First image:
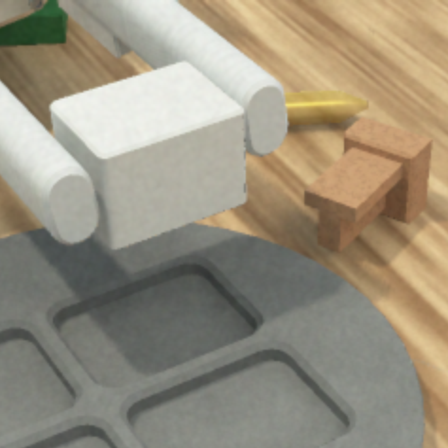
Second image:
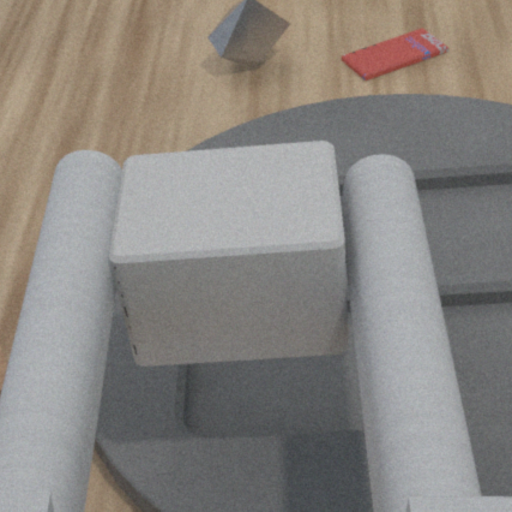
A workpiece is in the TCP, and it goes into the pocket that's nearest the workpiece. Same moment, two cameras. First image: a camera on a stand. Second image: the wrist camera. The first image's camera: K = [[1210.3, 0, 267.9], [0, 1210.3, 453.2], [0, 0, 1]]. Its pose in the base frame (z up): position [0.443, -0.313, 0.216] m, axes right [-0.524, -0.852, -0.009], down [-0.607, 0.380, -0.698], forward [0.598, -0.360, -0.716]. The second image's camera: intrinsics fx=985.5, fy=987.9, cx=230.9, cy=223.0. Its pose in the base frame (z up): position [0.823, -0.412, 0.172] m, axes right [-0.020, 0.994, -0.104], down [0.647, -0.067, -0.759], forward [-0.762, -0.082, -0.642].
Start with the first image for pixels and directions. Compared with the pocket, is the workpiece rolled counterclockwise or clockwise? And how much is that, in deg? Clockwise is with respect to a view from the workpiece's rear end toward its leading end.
0.5° counterclockwise
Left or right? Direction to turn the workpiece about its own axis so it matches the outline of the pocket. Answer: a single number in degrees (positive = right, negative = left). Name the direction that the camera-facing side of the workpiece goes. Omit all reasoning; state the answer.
-0.5
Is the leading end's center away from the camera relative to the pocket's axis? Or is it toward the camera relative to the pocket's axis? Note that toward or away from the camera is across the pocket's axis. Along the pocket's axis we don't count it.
away
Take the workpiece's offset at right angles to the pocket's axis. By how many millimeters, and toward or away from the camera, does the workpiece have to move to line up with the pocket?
13.1 mm toward the camera.
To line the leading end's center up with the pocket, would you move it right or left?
left
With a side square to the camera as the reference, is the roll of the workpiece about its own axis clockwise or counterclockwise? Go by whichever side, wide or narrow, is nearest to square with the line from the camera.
counterclockwise
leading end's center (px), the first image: (154, 200)
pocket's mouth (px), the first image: (154, 317)
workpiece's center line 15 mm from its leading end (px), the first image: (150, 149)
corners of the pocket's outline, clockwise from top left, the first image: (45, 309), (196, 254), (265, 325), (106, 389)
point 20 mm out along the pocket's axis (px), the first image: (148, 257)
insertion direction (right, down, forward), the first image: [0.01, 0.70, 0.72]
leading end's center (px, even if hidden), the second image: (241, 305)
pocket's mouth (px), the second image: (291, 359)
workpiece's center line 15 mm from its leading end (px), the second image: (233, 247)
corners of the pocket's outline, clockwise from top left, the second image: (189, 305), (391, 293), (410, 422), (180, 433)
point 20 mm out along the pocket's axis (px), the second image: (285, 294)
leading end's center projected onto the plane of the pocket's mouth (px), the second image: (254, 399)
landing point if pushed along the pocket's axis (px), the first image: (162, 286)
